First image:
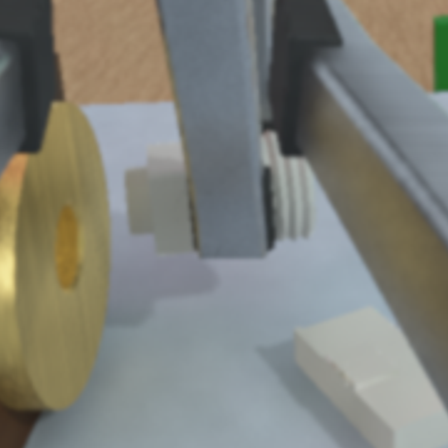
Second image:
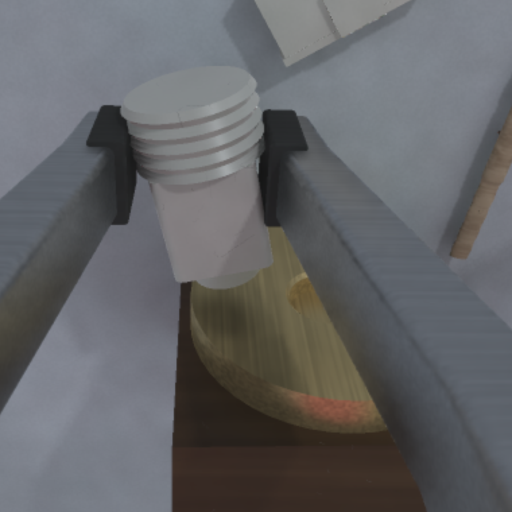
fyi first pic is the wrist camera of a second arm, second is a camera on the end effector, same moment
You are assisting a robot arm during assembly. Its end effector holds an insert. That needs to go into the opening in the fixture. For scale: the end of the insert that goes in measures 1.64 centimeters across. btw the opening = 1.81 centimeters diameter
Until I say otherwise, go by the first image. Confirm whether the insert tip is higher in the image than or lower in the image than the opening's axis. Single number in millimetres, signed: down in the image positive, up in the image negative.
-10.0
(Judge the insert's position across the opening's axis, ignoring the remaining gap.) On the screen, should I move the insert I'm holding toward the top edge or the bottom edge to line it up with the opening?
bottom
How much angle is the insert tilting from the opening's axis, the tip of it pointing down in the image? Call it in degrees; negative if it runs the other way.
5
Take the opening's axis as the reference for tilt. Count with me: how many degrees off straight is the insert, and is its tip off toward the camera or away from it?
12 degrees, toward the camera.
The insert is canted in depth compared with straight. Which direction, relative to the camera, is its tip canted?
Toward the camera
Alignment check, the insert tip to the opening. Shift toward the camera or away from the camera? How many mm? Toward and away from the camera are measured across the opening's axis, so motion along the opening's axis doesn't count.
toward, 21.6 mm
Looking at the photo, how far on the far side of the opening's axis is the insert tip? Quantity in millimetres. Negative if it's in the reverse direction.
21.6
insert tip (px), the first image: (127, 201)
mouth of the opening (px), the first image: (70, 246)
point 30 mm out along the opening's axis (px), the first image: (206, 245)
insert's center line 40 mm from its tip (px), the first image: (291, 184)
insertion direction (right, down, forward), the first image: [-0.99, 0.04, 0.15]
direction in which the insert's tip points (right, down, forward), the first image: [-0.99, 0.10, -0.07]
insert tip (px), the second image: (227, 267)
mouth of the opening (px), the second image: (328, 295)
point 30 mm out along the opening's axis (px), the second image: (343, 181)
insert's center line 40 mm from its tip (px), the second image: (190, 104)
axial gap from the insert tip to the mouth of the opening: 7.2 mm
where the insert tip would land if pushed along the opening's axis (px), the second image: (226, 292)
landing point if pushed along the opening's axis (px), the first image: (99, 202)
